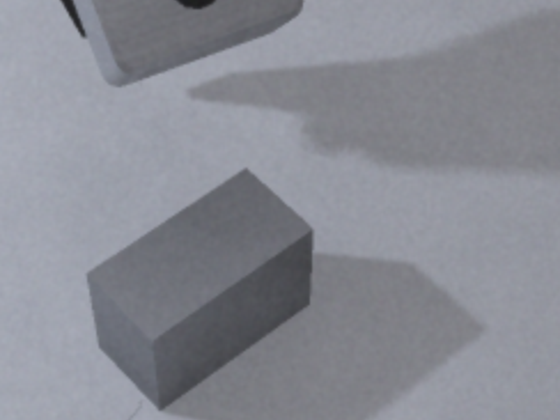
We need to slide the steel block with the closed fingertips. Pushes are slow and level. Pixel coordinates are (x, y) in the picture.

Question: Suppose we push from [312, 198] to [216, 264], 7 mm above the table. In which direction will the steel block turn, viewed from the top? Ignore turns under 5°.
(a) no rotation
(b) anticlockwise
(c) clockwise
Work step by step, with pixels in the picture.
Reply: In the picture, it goes mostly left.
The center of mass is at [203, 289]. Projected to the push's height, it's at [204, 313].
The push's line passes above the center of mass.
Pushing left, above the center of mass, turns it counterclockwise.
Answer: b
